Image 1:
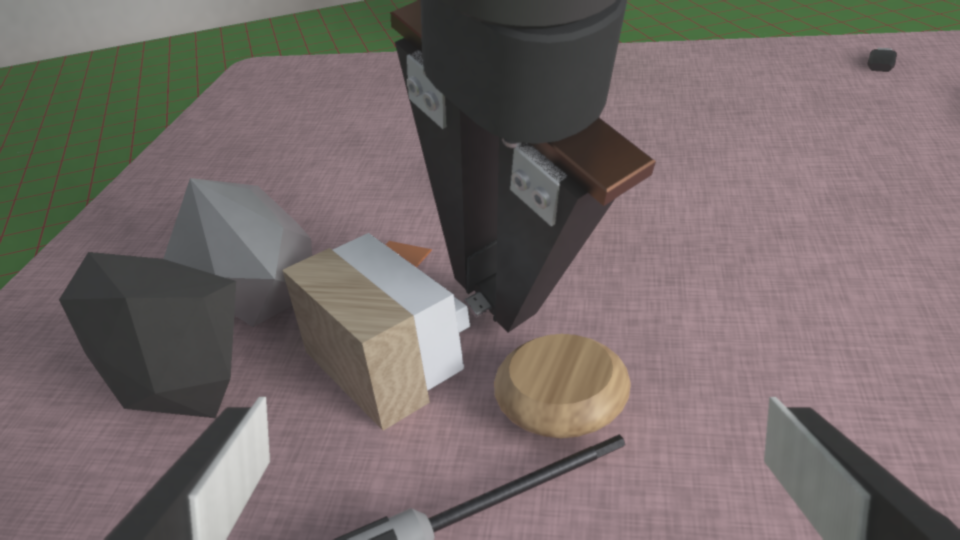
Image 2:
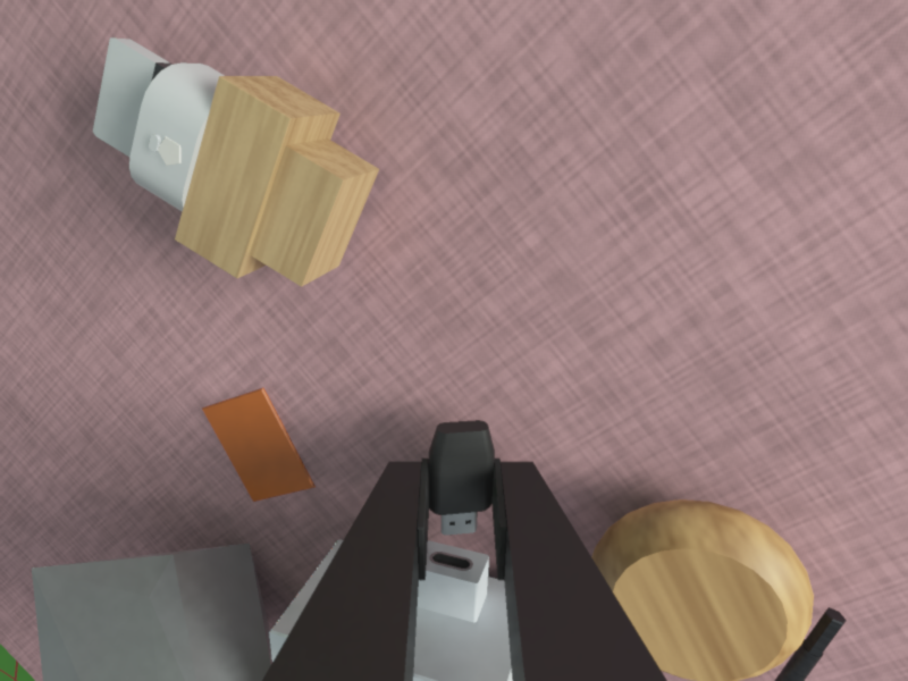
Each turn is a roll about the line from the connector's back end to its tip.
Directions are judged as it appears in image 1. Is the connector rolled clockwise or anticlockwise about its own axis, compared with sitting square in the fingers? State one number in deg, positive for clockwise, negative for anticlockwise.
10
